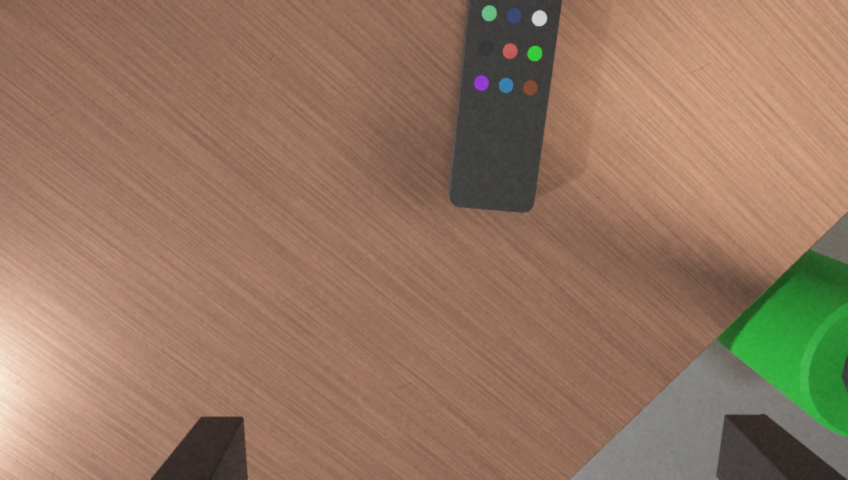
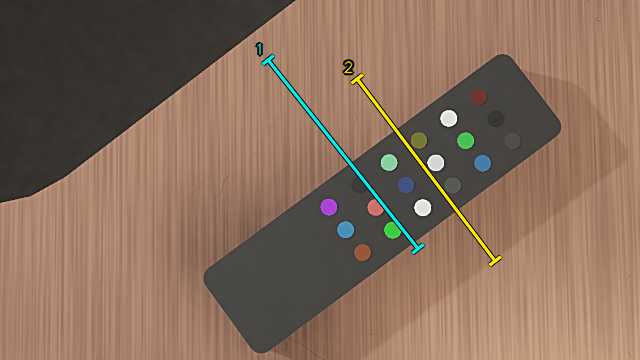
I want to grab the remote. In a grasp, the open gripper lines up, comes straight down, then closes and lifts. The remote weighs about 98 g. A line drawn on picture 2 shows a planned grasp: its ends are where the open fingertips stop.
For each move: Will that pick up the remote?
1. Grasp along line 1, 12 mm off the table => Yes
